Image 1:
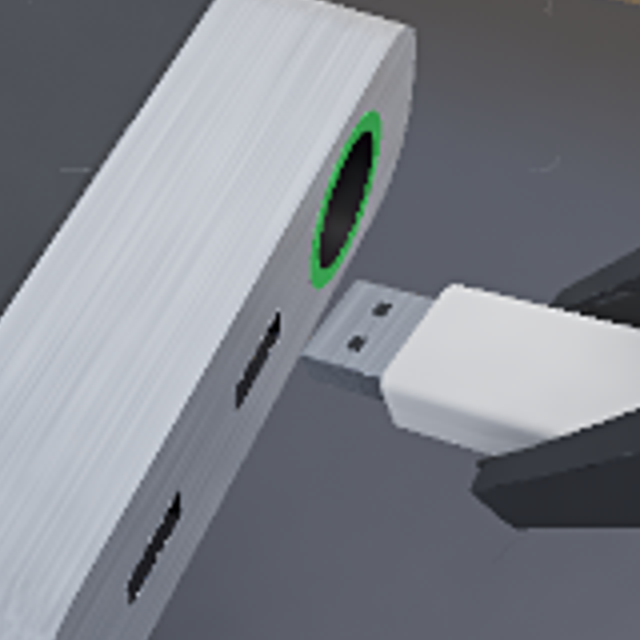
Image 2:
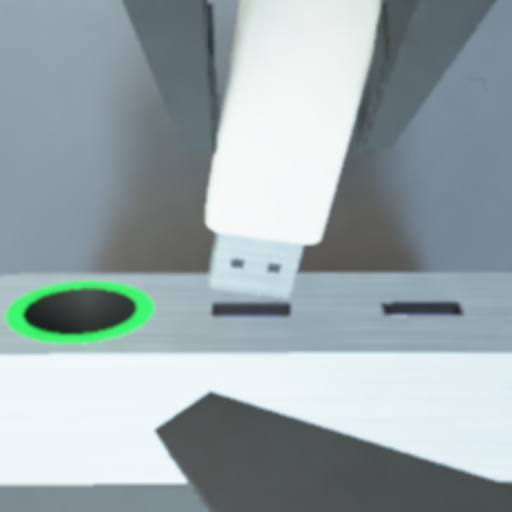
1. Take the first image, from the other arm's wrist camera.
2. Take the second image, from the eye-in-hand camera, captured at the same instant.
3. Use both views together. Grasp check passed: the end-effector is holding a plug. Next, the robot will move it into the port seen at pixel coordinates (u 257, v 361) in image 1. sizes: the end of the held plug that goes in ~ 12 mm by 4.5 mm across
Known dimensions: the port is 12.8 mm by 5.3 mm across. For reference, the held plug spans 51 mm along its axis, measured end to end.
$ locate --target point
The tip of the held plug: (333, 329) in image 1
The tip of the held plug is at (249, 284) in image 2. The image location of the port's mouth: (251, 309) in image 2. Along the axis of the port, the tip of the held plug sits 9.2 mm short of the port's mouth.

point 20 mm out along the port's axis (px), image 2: (250, 188)
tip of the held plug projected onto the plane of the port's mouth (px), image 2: (249, 339)

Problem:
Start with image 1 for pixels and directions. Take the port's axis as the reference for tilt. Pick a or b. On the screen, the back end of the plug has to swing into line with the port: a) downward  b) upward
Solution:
a
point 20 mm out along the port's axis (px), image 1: (415, 417)
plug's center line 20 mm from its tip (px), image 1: (486, 371)
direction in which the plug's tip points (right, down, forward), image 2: [-0.17, 0.61, 0.78]

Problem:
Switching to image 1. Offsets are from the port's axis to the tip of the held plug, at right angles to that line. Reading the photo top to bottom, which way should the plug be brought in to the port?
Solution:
Toward the bottom

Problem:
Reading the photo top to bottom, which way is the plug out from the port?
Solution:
Toward the top
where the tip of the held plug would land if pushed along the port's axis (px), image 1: (257, 302)

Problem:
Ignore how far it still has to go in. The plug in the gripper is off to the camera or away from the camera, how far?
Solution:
To the camera, 8.9 mm.

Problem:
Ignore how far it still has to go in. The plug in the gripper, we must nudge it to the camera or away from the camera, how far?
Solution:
Away from the camera, 8.9 mm.
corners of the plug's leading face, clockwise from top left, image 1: (355, 278), (366, 305), (310, 380), (298, 353)
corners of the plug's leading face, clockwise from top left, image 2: (209, 268), (288, 278), (289, 299), (208, 289)

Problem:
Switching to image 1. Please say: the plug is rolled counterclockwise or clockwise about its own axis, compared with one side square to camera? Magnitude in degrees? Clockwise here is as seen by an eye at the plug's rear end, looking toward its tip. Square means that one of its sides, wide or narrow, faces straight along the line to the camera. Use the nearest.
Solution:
35.6° clockwise
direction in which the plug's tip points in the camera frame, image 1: [-0.77, -0.25, 0.58]

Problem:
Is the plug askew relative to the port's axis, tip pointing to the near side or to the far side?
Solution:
far side

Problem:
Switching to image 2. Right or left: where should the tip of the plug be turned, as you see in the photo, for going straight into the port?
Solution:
right
